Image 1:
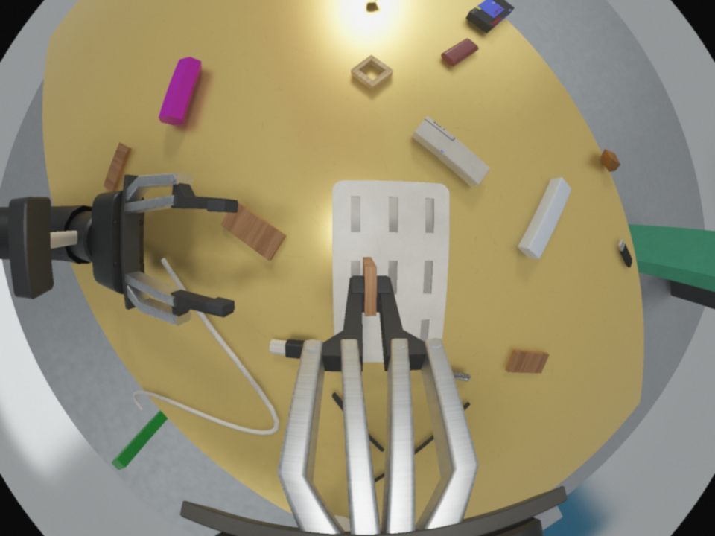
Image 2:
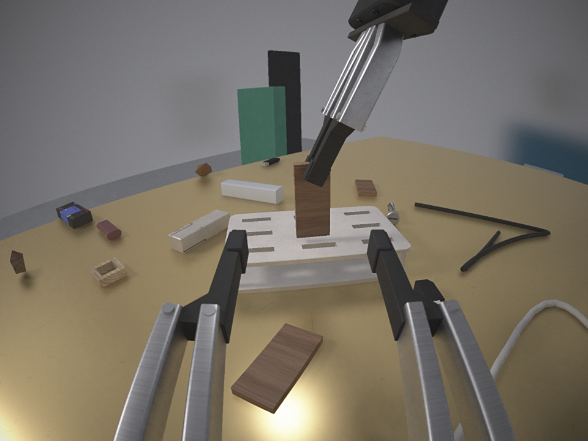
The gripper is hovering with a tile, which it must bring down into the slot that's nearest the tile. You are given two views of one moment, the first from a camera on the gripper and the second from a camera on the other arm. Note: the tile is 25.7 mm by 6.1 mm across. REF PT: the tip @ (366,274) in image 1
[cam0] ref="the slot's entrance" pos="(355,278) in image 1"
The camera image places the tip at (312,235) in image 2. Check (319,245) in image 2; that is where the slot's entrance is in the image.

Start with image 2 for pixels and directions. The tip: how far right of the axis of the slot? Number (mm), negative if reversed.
-5.1
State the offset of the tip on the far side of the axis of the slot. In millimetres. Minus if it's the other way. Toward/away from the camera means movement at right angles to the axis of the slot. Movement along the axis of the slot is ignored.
7.3
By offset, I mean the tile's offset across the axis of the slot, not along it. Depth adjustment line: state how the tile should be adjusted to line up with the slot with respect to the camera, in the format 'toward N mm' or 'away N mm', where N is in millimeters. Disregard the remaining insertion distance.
toward 7.3 mm
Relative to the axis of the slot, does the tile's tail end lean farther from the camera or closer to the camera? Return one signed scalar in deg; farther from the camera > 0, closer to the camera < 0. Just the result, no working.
-1
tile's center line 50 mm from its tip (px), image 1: (370,289)
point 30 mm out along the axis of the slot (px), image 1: (355,287)
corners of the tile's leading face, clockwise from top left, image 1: (362,256), (371,256), (370,291), (362,291)
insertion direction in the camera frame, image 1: [-0.01, -0.15, 0.99]
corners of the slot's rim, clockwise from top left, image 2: (301,244), (335,242), (337,246), (302,249)
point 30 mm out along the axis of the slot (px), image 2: (319,209)
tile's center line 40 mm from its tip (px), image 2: (312,186)
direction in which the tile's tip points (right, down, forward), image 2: [0.04, 0.90, 0.43]
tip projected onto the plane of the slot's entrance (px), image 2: (312,240)
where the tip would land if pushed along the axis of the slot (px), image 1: (366,273)
